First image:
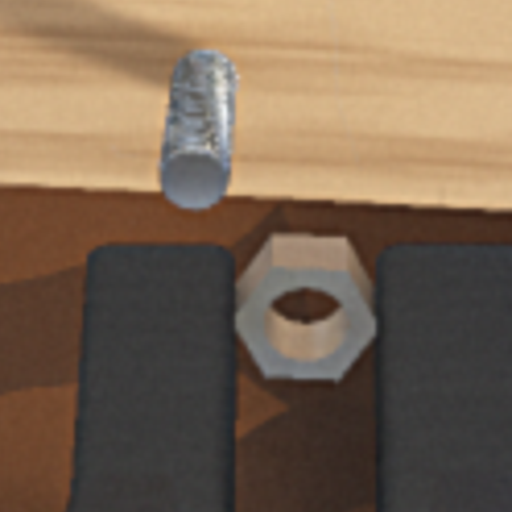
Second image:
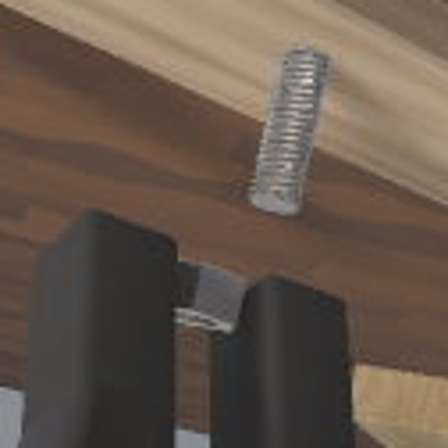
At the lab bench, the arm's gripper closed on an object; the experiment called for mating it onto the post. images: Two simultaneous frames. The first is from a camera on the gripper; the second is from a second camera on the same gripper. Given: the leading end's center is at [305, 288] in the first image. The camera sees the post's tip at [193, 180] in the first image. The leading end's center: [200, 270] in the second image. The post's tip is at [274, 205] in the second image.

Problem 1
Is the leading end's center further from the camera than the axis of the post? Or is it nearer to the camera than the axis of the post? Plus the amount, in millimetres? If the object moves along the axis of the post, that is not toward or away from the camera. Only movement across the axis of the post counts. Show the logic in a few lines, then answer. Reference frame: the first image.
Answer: The first image: leading end at [305, 288], post at [193, 180]
The second image: leading end at [200, 270], post at [274, 205]
Let g be the gap along the axis, d the offset away from the first image's camera, and s the offset to the right in the first image
s ≈ 9.3 mm
In the first image it looks 7.4 mm out along the axis: 0.51 g + 0.86 d - 0.05 s = 7.4
In the second image it looks 8.2 mm out along the axis: 0.96 g - 0.22 d - 0.15 s = 8.2
Solving: g = 10.6 mm, d = 2.8 mm
=> Further, 2.8 mm

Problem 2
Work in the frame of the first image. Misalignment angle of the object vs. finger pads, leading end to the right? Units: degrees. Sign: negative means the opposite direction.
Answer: 0

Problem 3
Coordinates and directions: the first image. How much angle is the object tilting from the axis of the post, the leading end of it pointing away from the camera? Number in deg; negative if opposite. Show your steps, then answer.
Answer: Leading end at [305, 288]
10 mm back along its center line: [305, 361]
If it were straight, that would be at [305, 366]
The difference has a component of 5.8 px nearer to the camera
At about 11.19 px/mm, that's 5.8 / 11.19 = 0.5 mm
Its rear end leans asin(0.5 / 10) = 3° that way, so its leading end points further from the camera
=> 3
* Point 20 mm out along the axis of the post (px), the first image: [179, 323]
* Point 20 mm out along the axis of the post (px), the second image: [236, 379]
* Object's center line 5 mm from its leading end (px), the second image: [188, 316]
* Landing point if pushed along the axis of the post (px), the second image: [221, 174]
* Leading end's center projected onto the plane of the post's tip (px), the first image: [306, 215]
